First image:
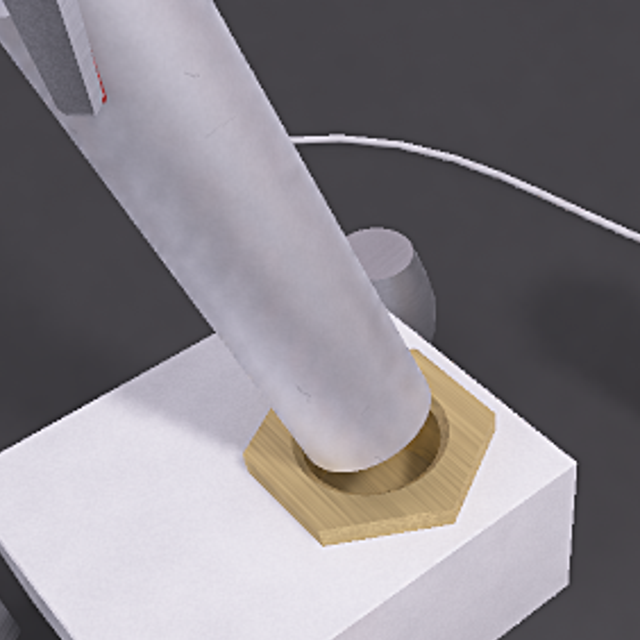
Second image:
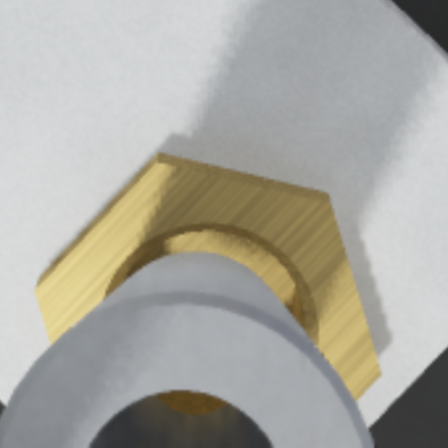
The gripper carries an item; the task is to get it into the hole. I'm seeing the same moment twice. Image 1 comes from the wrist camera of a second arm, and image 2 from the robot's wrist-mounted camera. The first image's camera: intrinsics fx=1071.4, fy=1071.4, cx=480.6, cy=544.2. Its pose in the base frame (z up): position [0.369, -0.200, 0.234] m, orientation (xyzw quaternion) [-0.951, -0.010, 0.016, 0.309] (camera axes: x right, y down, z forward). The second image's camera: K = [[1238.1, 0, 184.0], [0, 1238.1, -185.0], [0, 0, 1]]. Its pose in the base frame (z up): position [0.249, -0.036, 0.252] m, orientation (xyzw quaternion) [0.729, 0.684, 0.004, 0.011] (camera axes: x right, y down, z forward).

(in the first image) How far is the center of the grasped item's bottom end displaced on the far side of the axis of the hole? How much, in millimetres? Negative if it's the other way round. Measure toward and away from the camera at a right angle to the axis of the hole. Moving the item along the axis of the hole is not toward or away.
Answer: -2.0
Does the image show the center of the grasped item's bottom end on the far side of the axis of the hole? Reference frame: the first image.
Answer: no
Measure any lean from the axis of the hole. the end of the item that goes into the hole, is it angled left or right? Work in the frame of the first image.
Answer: right
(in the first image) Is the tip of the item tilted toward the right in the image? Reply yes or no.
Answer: yes
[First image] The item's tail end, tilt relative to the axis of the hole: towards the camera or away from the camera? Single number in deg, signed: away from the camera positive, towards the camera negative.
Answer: 5
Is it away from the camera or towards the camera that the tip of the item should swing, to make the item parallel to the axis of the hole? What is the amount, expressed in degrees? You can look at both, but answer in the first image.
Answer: away, 5 deg
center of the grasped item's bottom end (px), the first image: (366, 416)
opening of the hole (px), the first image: (370, 433)
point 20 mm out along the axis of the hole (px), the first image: (360, 369)
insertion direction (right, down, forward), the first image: [0.02, 0.59, 0.81]
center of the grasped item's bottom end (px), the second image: (195, 356)
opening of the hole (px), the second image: (208, 332)
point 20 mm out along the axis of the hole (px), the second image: (209, 393)
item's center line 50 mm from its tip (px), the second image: (191, 404)
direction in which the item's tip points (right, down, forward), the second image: [0.02, 0.30, 0.95]
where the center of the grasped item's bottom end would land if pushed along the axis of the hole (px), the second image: (195, 334)
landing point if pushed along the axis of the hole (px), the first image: (369, 440)
